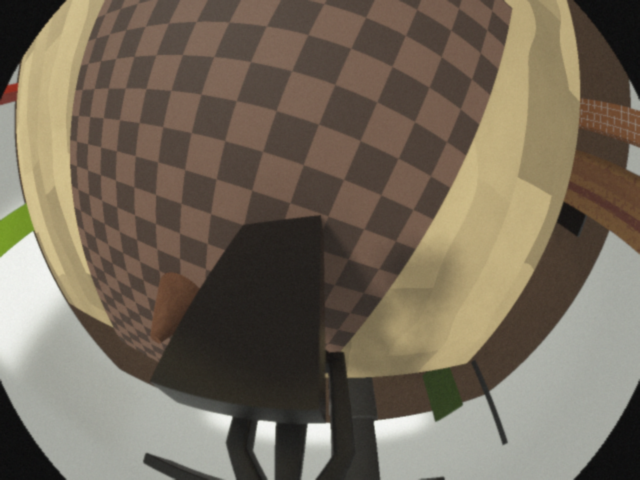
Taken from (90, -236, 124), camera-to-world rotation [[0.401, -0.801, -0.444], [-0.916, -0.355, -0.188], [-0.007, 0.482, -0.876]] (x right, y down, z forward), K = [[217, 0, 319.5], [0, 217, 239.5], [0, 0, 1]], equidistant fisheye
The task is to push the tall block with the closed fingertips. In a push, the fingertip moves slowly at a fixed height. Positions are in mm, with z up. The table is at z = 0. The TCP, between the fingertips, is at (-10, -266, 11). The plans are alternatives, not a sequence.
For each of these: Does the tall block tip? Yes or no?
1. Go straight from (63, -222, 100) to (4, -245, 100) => Yes
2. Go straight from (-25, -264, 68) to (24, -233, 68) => Yes
